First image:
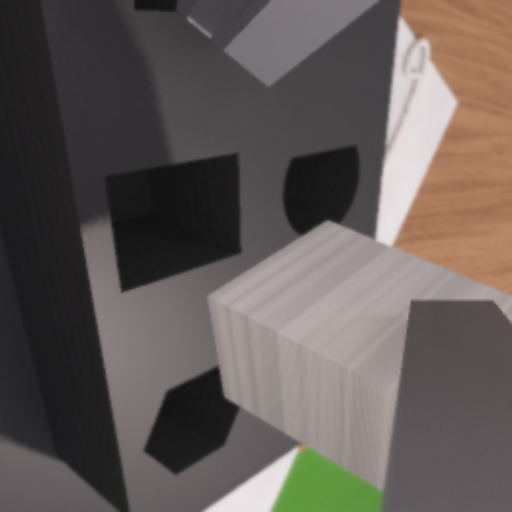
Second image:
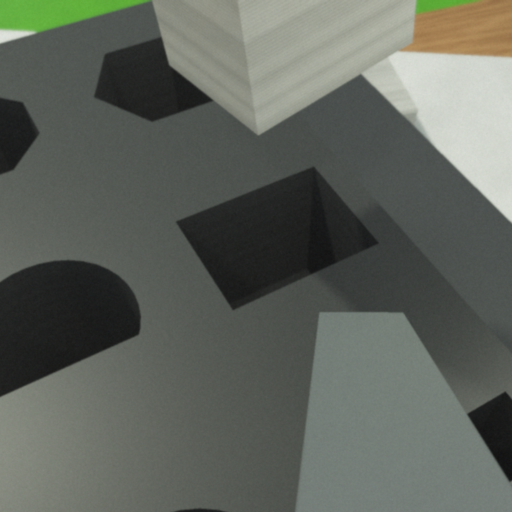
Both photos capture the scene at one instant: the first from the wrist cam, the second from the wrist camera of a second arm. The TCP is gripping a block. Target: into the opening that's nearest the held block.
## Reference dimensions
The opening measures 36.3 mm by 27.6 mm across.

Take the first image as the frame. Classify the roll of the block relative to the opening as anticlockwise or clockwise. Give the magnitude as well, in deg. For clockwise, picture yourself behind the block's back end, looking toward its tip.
Anticlockwise, 9°
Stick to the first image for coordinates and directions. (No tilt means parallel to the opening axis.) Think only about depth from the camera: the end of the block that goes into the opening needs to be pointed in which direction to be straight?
Away from the camera
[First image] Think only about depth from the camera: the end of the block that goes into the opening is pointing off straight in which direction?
Toward the camera
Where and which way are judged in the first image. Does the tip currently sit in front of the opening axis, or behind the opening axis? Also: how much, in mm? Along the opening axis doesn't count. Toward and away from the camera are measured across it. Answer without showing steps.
In front, 1.5 mm
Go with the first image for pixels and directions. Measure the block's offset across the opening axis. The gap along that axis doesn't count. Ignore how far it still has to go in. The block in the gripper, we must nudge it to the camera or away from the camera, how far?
Away from the camera, 1.5 mm.
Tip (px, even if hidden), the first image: (274, 305)
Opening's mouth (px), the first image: (182, 220)
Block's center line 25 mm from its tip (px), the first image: (371, 353)
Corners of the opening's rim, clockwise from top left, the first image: (104, 176), (238, 152), (241, 253), (121, 293)
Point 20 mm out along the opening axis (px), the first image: (237, 246)
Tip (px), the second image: (290, 57)
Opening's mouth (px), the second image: (276, 232)
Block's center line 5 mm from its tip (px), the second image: (288, 31)
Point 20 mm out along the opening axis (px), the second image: (277, 164)
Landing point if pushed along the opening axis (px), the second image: (287, 206)
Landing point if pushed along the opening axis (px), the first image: (163, 248)
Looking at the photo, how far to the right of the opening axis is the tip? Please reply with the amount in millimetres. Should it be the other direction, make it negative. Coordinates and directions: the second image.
2.3
